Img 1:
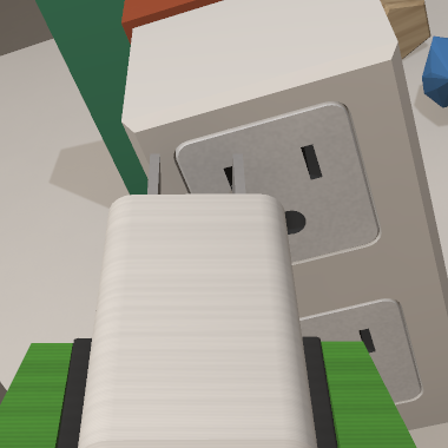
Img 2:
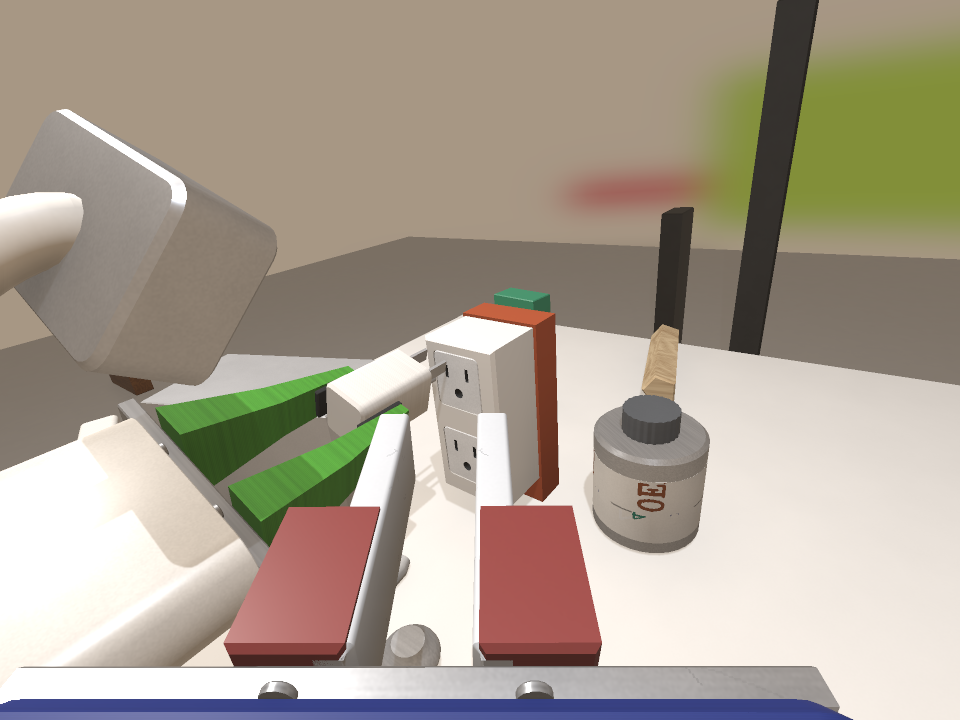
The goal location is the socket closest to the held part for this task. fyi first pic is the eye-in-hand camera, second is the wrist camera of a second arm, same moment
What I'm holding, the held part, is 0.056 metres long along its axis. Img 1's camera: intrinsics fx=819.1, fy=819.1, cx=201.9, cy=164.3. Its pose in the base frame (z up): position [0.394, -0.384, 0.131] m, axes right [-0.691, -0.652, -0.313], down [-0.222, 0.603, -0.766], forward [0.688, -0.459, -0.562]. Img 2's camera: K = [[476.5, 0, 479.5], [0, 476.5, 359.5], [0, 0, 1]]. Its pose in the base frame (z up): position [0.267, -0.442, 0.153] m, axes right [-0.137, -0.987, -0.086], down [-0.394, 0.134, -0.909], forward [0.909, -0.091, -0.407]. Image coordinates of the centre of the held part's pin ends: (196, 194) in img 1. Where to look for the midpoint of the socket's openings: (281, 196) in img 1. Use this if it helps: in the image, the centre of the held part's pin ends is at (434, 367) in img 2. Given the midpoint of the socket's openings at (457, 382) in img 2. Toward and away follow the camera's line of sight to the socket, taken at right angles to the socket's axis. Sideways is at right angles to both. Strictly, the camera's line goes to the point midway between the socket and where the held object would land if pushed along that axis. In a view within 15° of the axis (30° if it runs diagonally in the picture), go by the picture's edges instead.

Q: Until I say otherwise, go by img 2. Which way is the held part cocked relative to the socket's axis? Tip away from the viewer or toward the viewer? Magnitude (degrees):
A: 1° toward
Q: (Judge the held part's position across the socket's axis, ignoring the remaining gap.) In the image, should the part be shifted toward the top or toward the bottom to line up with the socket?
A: Toward the bottom
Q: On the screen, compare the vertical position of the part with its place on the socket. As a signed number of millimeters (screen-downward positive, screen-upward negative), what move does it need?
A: +12.2 mm
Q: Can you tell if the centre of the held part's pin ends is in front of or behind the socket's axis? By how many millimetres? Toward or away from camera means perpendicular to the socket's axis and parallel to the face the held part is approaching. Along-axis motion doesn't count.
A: 6.9 mm behind
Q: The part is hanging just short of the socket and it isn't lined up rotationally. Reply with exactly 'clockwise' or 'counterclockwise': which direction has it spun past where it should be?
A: clockwise
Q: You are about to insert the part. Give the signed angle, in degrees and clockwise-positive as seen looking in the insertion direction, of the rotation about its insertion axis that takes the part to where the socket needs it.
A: -18°
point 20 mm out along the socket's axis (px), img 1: (294, 282)
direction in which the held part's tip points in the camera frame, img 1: [-0.01, -0.60, 0.80]
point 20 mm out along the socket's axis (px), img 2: (429, 400)
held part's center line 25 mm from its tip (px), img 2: (397, 388)
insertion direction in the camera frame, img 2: [0.61, -0.37, 0.70]
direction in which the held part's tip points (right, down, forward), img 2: [0.62, -0.38, 0.69]
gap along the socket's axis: 1.9 mm
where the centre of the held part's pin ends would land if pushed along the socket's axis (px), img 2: (437, 366)
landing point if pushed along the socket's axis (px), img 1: (196, 187)
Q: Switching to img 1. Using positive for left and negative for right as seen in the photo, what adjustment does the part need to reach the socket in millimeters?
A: -13.7 mm
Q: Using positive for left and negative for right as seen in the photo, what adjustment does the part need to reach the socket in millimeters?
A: -13.7 mm
